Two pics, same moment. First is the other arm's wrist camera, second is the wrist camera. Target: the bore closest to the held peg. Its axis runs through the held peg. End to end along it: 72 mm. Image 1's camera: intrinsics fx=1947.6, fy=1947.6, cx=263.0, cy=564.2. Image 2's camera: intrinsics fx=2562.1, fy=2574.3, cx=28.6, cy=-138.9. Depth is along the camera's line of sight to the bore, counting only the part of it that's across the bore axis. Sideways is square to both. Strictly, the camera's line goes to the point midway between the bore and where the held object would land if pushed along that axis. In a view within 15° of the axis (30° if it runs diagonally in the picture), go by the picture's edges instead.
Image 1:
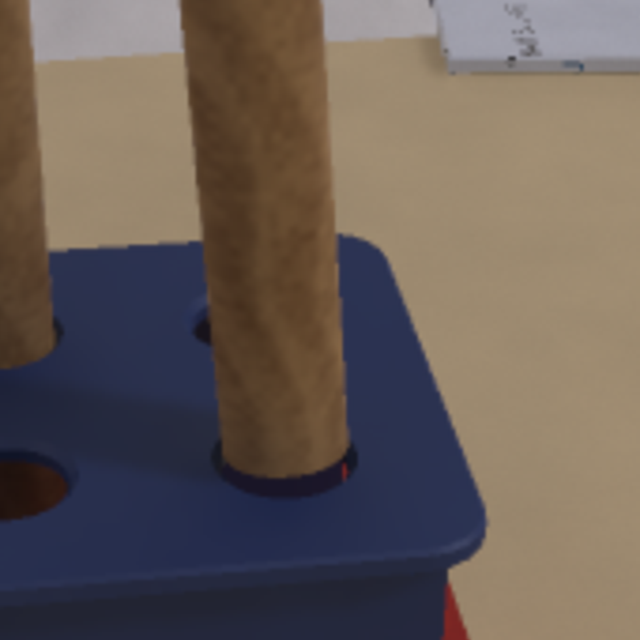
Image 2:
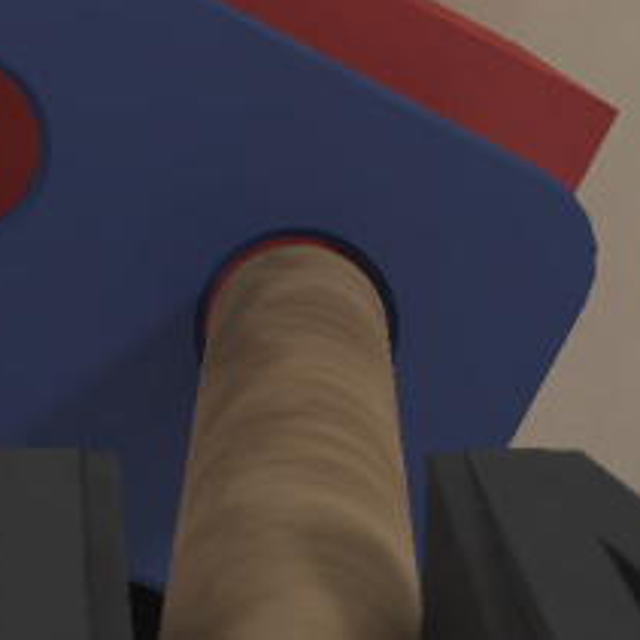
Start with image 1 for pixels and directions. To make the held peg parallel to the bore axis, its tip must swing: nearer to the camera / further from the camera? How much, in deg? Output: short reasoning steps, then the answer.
Tip at (285, 446)
30 mm back along its center line: (256, 74)
If it were straight, that would be at (288, 87)
The difference has a component of 15.6 px further from the camera
At about 5.74 px/mm, that's 15.6 / 5.74 = 2.7 mm
Its tail end leans asin(2.7 / 30) = 5° that way, so its tip points nearer to the camera
So: Further, 5°
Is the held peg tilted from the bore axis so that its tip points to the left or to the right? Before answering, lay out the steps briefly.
Tip at (285, 446)
30 mm back along its center line: (256, 74)
If it were straight, that would be at (288, 87)
The difference has a component of 32.4 px to the left
At about 14.2 px/mm, that's 32.4 / 14.2 = 2.3 mm
Its tail end leans asin(2.3 / 30) = 4° that way, so its tip points to the right
So: Right
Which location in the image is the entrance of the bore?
(284, 456)
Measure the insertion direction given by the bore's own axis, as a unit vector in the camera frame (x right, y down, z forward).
[0.00, 0.80, 0.60]
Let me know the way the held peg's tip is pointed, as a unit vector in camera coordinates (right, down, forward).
[0.07, 0.85, 0.53]
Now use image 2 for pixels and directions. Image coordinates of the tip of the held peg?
(298, 333)
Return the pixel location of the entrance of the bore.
(296, 329)
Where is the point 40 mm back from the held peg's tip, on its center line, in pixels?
(293, 578)
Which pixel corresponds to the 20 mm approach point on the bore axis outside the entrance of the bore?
(342, 428)
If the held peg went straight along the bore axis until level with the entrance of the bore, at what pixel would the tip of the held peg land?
(296, 328)
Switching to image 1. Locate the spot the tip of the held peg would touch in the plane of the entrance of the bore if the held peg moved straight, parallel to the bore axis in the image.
(285, 456)
